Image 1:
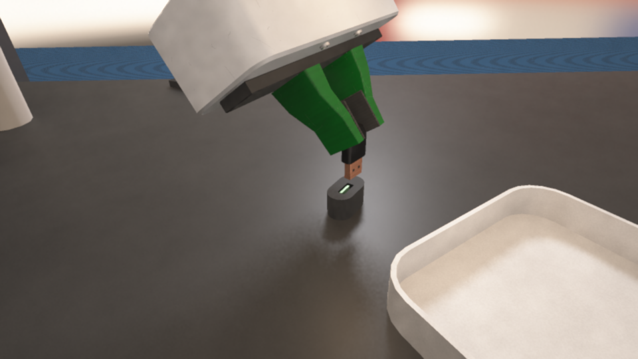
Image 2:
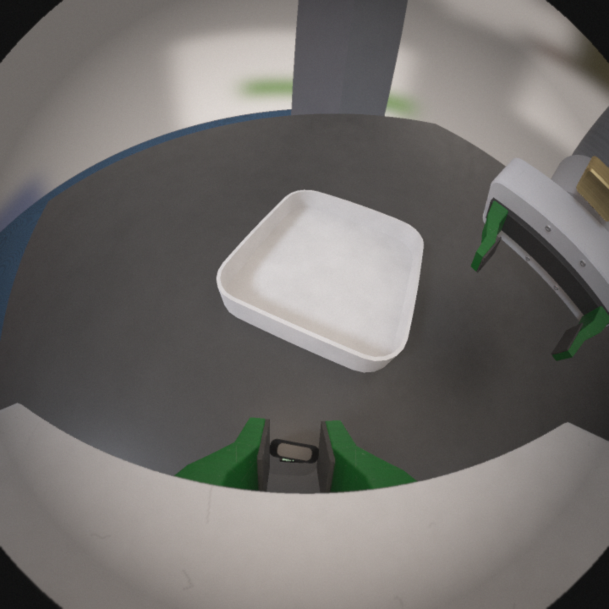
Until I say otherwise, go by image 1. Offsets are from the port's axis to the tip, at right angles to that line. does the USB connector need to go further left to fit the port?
yes
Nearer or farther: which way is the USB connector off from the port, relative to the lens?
Nearer
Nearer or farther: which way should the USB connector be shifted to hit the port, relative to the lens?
Farther
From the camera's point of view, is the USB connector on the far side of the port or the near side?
The near side
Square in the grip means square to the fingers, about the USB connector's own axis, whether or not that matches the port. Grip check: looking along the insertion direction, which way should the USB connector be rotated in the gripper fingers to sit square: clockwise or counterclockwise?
Counterclockwise
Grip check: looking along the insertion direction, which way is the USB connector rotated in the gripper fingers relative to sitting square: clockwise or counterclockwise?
Clockwise
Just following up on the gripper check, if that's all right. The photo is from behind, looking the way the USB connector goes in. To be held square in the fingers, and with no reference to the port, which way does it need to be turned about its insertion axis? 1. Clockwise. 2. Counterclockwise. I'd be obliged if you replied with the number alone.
2
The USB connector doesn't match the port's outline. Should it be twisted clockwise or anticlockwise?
anticlockwise
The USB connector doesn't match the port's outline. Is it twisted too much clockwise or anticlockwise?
clockwise
